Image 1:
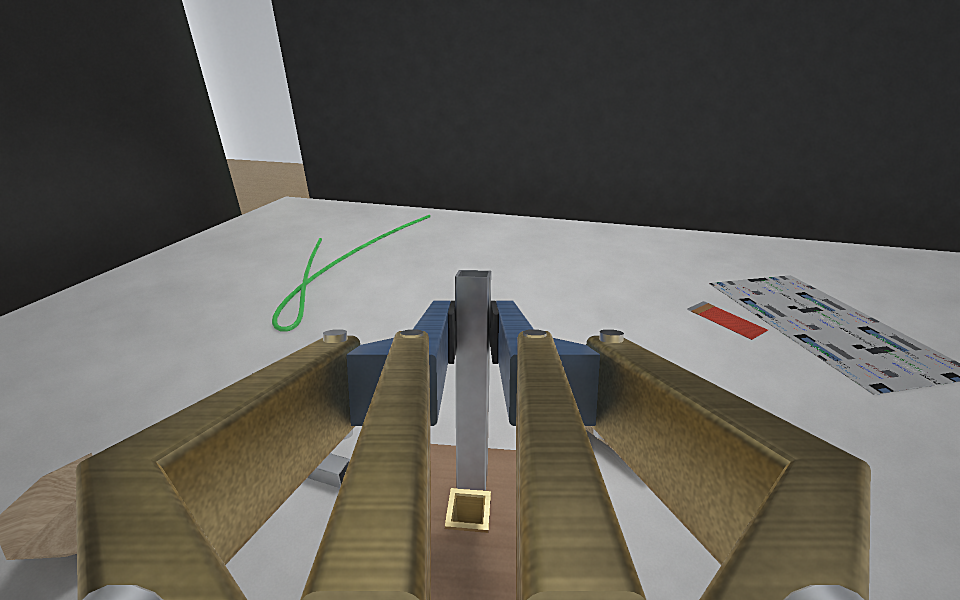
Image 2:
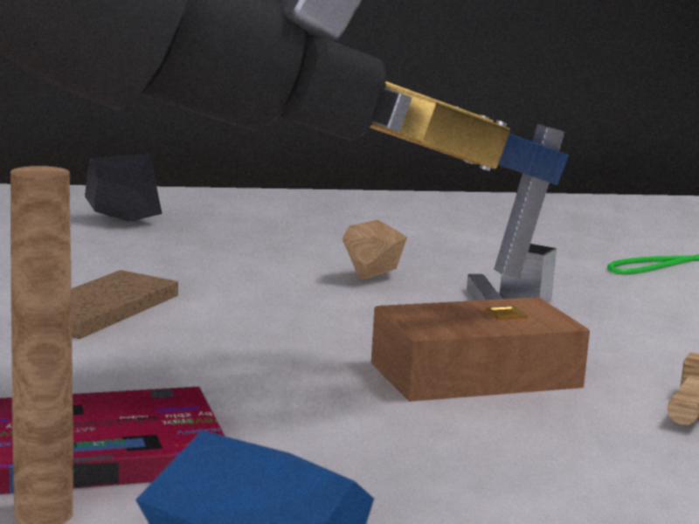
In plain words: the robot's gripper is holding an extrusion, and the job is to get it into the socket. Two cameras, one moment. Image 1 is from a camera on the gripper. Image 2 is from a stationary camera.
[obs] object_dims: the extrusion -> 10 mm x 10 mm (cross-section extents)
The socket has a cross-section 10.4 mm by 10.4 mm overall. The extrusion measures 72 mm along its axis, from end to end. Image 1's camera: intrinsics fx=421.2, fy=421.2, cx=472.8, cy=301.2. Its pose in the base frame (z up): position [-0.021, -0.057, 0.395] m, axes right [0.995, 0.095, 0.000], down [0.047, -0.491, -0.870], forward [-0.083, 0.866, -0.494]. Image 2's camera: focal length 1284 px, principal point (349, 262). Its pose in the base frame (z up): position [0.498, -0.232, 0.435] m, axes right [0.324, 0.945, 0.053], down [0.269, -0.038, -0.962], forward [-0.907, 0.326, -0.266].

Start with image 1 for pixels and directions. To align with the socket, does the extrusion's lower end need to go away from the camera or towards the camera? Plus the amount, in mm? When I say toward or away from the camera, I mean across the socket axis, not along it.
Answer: 3 mm away
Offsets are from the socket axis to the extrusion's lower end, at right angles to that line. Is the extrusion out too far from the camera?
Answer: No
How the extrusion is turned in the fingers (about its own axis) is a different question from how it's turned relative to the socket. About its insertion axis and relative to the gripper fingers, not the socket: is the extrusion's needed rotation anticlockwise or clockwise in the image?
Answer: anticlockwise
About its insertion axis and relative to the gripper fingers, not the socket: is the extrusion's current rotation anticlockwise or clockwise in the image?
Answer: clockwise
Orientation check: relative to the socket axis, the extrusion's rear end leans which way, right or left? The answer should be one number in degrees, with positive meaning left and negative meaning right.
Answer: -1
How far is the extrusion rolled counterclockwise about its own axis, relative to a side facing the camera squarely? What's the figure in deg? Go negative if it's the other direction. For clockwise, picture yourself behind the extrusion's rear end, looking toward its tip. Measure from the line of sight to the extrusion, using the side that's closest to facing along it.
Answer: -5
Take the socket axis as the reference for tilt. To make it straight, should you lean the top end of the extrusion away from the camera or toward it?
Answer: toward
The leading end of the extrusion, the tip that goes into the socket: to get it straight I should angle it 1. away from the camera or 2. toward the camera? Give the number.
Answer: 1
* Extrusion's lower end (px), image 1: (472, 479)
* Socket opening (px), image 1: (468, 508)
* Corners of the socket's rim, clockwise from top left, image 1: (456, 494), (483, 496), (481, 522), (452, 520)
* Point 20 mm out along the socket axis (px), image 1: (468, 471)
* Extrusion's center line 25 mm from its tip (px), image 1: (472, 414)
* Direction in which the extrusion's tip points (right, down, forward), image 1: [-0.01, 0.96, 0.28]
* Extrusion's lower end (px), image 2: (506, 273)
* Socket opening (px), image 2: (506, 311)
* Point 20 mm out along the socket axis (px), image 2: (509, 271)
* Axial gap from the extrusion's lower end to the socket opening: 19 mm
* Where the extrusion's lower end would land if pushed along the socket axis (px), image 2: (503, 312)
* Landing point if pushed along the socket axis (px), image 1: (472, 514)
